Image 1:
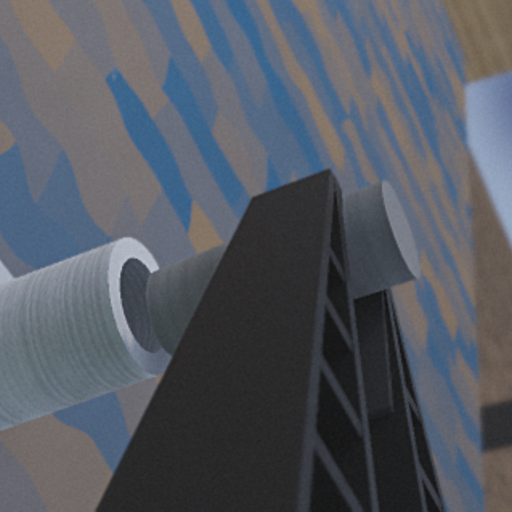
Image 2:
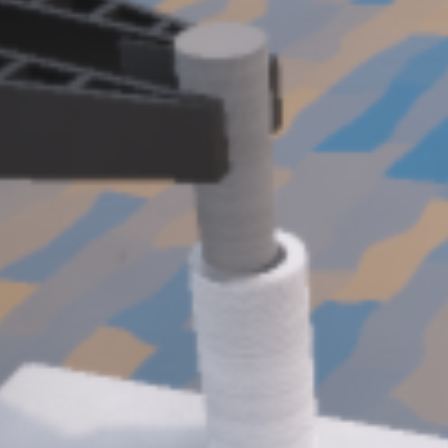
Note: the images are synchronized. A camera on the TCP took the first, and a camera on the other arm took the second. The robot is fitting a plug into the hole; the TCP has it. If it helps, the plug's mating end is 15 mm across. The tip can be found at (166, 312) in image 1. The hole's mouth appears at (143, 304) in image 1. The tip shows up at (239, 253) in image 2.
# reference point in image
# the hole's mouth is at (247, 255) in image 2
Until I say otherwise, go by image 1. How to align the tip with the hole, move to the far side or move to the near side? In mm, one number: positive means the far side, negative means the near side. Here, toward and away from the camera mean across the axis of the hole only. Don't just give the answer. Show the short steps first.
Image 1: tip at (166, 312), hole at (143, 304)
Image 2: tip at (239, 253), hole at (247, 255)
Let g be the gap along the axis, d the offset away from image 1's camera, and s the offset downward in image 1
s ≈ 2.5 mm
In image 1 it looks 3.2 mm out along the axis: 0.91 g + 0.42 d = 3.2
In image 2 it looks 0.6 mm out along the axis: 0.87 g - 0.45 d - 0.19 s = 0.6
Solving: g = 2.4 mm, d = 2.3 mm
Final answer: -2.3
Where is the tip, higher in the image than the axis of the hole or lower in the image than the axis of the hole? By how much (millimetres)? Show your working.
Tip at (166, 312), hole at (143, 304)
Gap along the axis ≈ 2.4 mm
Pushed straight in, it lands at (153, 317)
Its miss has a component of 16.1 px toward the bottom of the picture
Scale that way ≈ 6.37 px/mm
Offset = 16.1 / 6.37 = 2.5 mm
Final answer: lower, 2.5 mm
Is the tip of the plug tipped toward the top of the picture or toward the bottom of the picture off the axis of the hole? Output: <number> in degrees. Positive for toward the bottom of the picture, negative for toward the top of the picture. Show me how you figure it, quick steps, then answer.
Tip at (166, 312)
30 mm back along its center line: (333, 252)
If it were straight, that would be at (333, 252)
The difference has a component of 0.0 px toward the top of the picture
At about 6.52 px/mm, that's 0.0 / 6.52 = 0.0 mm
Its tail end leans asin(0.0 / 30) = 0° that way
Final answer: 0
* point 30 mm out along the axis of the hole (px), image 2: (234, 108)
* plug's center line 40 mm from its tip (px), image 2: (221, 49)
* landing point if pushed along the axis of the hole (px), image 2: (240, 264)
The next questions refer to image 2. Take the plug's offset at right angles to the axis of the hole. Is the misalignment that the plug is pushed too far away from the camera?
No
